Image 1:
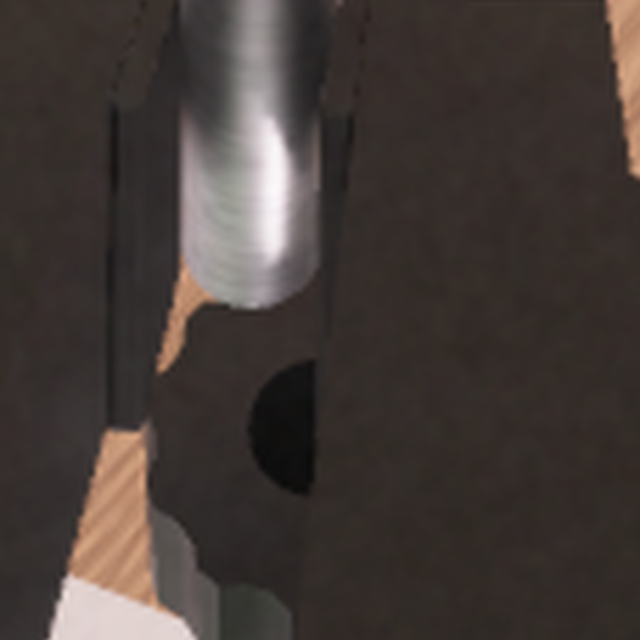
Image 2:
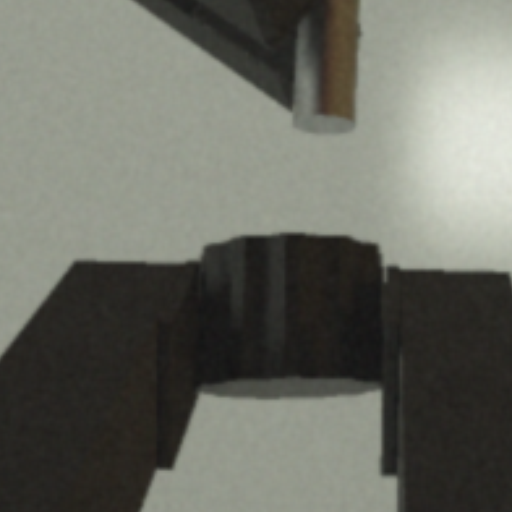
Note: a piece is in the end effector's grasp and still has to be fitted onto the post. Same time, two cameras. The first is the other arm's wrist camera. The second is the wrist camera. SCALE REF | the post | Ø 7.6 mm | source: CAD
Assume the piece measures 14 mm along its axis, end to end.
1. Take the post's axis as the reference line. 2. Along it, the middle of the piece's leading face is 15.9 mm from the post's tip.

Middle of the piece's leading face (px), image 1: (316, 427)
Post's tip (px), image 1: (253, 241)
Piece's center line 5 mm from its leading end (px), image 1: (314, 463)
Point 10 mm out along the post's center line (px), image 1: (250, 333)
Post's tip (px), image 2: (323, 125)
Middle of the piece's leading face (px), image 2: (291, 253)
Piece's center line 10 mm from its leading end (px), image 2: (290, 347)
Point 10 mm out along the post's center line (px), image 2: (320, 209)
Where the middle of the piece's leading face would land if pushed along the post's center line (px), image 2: (299, 114)
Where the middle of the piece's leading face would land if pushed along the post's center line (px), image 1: (325, 286)
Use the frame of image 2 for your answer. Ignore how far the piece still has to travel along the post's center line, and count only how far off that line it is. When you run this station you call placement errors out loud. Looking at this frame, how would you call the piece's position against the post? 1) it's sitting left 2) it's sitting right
1
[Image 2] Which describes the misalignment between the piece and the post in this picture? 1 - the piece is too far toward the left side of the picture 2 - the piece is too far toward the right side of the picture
1
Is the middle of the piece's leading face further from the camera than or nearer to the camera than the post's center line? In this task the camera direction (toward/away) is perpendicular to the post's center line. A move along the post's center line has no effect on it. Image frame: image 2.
Nearer
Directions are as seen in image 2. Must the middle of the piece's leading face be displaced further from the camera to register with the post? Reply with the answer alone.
Yes
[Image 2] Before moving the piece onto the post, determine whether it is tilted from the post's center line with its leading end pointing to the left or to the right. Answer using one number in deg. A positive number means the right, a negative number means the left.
-3
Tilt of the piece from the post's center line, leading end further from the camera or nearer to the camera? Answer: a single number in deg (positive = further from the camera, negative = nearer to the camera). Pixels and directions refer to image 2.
1
